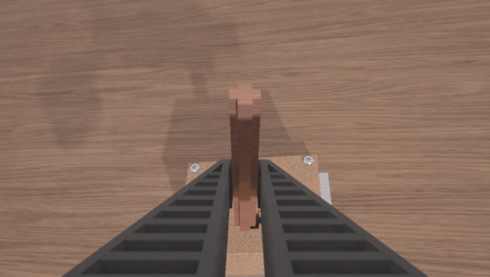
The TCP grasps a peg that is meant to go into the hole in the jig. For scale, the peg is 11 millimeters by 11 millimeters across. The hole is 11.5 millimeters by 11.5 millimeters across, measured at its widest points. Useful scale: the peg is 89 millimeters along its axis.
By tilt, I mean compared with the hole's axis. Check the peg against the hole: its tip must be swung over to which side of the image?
Right

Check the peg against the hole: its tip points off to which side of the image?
Left

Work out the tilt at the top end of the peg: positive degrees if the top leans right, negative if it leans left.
+11°

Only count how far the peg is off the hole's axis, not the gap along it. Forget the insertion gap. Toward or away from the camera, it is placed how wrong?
Too much toward the camera

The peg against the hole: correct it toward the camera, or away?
away

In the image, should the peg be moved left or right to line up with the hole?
Right

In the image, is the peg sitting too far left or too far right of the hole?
Left
